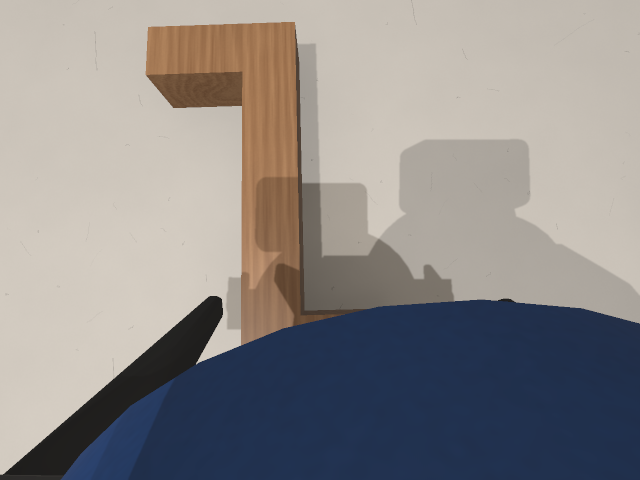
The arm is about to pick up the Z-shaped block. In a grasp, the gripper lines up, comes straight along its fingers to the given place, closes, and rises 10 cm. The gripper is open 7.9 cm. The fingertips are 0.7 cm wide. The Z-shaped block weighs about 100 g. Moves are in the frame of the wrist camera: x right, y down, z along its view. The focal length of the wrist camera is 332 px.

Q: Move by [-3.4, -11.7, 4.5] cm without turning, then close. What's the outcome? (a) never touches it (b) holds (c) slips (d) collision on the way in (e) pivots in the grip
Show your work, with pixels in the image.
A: Open fingertips: [175, 12] and [360, 11]
Their height above the table: 4.2 cm
Way in: clear.
Between the pads: nothing. They close 1.3 cm short of it.
Answer: a

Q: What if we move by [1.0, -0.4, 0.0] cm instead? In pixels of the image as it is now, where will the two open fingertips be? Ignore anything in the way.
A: [256, 292] and [529, 295]

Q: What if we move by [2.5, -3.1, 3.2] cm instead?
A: [312, 209] and [517, 210]

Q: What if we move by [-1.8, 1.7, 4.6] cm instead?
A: [211, 323] and [395, 325]
